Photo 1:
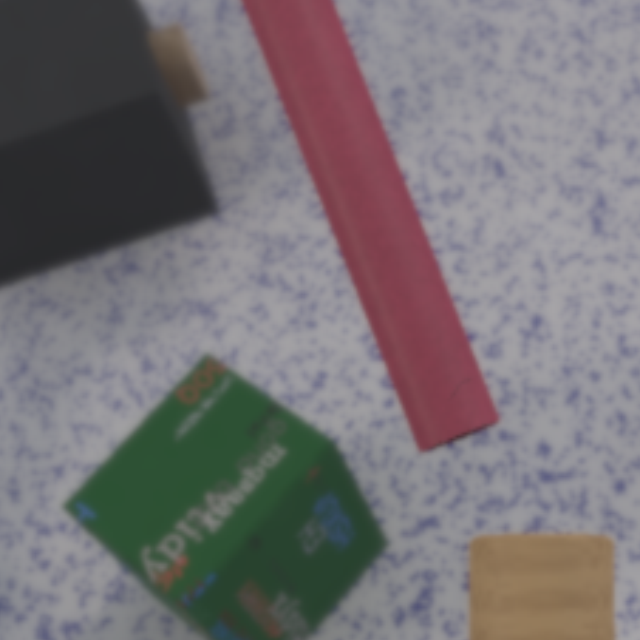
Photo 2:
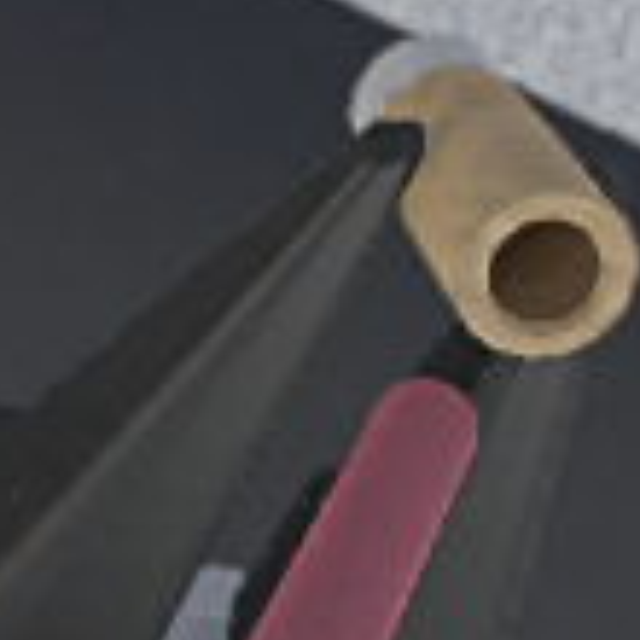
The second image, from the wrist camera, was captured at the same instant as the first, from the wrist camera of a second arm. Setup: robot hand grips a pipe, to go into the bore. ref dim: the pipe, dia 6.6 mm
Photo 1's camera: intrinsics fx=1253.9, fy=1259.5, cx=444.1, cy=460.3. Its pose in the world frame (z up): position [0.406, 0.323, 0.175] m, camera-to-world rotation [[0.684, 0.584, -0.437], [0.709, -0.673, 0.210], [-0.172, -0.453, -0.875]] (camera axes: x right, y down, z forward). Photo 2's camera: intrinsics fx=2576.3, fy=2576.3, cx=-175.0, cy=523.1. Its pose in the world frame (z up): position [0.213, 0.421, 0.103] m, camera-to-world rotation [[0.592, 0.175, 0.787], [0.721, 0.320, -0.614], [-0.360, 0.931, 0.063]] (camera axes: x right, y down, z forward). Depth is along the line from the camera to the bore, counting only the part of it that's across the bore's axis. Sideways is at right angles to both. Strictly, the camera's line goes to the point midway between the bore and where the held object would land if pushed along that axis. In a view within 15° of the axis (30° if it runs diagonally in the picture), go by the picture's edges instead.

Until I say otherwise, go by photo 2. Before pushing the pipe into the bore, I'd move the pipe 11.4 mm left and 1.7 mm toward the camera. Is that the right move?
Not yet. That move goes the wrong way. Swing the pipe's back end 17.3° right and 13.7° away from the camera, pivoting on its tip. Shift the pipe 11.4 mm right and 1.7 mm toward the camera. Then guide it straight in.

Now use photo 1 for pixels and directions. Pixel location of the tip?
(460, 437)

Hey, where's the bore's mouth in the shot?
(541, 536)

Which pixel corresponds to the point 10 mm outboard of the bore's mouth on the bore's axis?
(540, 415)

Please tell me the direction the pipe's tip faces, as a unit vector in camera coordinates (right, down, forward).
[0.37, 0.93, -0.05]

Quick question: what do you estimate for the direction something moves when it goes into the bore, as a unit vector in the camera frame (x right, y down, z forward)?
[0.00, 0.99, -0.11]

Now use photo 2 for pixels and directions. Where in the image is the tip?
(425, 427)

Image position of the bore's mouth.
(546, 274)

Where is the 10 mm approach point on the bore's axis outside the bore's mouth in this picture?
(587, 332)

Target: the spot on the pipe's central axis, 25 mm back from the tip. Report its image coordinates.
(346, 587)

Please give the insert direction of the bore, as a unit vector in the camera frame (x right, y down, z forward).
[0.00, -0.44, 0.90]

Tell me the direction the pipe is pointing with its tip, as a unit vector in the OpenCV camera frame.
[0.37, -0.39, 0.84]

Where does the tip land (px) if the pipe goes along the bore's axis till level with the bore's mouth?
(403, 384)

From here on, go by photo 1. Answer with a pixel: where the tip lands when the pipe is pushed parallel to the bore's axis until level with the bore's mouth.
(460, 530)

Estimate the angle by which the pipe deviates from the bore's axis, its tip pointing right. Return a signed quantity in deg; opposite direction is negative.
+21.4

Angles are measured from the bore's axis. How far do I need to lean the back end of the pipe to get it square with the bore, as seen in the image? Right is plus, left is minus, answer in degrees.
21.4°

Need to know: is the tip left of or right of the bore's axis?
left

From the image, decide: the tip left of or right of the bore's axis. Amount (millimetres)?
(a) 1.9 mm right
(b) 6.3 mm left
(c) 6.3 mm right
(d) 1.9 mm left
b
